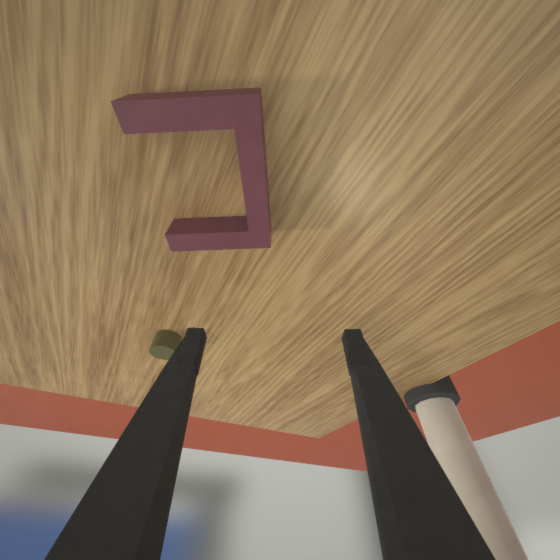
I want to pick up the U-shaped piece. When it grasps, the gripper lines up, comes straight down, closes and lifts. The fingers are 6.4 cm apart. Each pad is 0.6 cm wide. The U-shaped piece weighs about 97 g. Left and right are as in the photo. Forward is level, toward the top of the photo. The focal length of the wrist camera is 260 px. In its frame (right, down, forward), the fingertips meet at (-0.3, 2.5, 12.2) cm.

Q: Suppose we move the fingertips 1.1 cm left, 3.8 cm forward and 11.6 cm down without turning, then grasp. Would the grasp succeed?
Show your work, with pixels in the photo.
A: Open fingertips: (212, 160) and (304, 162)
Their height above the table: 1.7 cm
Way in: clear.
The fingers overlap it by 0.8 cm from their tips.
Width at the pads: 1.6 cm
Once gripped, the pads press on it head-on.
Weight: about 97 g
Center of mass: (223, 180), 2.8 cm horizontally from the middle of where it's gripped
The pads can hold that.
Answer: Yes.

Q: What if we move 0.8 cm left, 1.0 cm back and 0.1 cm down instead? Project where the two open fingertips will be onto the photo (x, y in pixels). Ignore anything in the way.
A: (193, 343) and (322, 344)

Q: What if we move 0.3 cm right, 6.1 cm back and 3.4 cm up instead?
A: (220, 453) and (340, 453)

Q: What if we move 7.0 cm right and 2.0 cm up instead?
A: (365, 372) and (518, 373)

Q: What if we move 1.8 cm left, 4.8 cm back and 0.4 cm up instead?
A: (190, 387) and (299, 387)
